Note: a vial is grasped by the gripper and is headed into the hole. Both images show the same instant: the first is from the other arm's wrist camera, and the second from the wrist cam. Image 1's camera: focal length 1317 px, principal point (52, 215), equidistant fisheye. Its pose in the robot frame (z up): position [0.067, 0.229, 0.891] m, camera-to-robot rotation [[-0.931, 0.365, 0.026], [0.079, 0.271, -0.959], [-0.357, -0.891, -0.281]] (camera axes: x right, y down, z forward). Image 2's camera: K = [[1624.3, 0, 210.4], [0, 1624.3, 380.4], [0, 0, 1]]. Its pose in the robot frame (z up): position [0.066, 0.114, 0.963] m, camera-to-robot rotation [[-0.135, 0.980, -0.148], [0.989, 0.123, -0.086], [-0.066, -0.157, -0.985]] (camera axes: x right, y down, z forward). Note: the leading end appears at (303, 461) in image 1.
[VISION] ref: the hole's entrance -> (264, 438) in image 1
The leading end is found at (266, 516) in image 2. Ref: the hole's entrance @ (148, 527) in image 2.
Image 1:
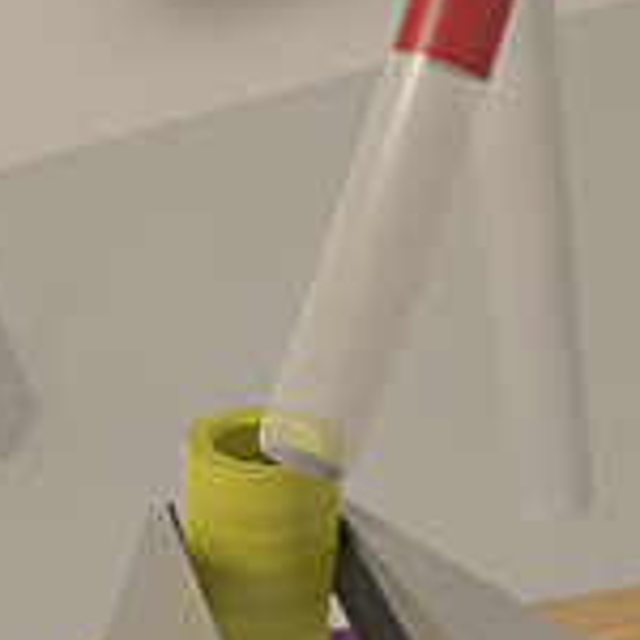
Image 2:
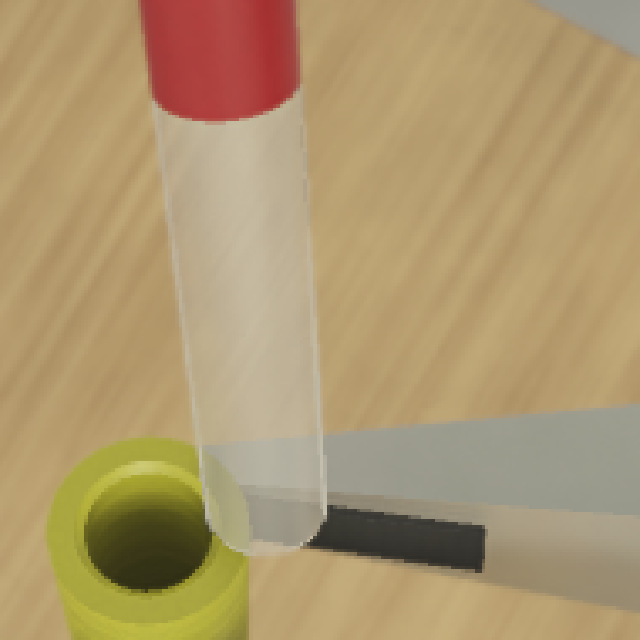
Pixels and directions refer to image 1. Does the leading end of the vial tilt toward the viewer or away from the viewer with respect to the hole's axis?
toward
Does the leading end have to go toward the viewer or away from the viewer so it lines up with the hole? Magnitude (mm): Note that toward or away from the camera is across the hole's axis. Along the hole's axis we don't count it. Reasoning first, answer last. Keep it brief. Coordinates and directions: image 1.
Image 1: leading end at (303, 461), hole at (264, 438)
Image 2: leading end at (266, 516), hole at (148, 527)
Let g be the gap along the axis, d the offset away from image 1's camera, and s the offset to the right in image 1
s ≈ 4.4 mm
In image 1 it looks -2.3 mm out along the axis: 0.9 g + 0.43 d - 0.01 s = -2.3
In image 2 it looks 10.5 mm across the axis (right is positive): -0.86 d + 0.52 s = 10.5
Solving: g = 2.1 mm, d = -9.5 mm
Answer: away, 9.5 mm
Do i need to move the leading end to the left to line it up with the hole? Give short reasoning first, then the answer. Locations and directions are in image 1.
Leading end at (303, 461), hole at (264, 438)
Gap along the axis ≈ 2.1 mm
Pushed straight in, it lands at (302, 478)
Its miss has a component of 39.6 px to the right
Scale that way ≈ 9.05 px/mm
Offset = 39.6 / 9.05 = 4.4 mm
Answer: yes
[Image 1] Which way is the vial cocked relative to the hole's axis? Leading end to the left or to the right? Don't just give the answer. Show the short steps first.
Leading end at (303, 461)
30 mm back along its center line: (398, 192)
If it were straight, that would be at (316, 186)
The difference has a component of 85.2 px to the right
At about 9.82 px/mm, that's 85.2 / 9.82 = 8.7 mm
Its tail end leans asin(8.7 / 30) = 17° that way, so its leading end points to the left
Answer: left
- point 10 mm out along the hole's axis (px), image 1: (268, 356)
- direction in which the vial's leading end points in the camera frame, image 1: [-0.31, 0.95, 0.11]
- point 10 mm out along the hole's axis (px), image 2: (142, 479)
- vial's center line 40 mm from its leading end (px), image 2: (229, 127)
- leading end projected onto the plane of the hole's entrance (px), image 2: (266, 525)
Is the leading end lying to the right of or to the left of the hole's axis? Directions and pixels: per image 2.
right
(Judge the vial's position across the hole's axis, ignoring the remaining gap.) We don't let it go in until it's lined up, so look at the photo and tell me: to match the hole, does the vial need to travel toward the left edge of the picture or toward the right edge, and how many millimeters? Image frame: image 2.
Toward the left edge, 10.6 mm
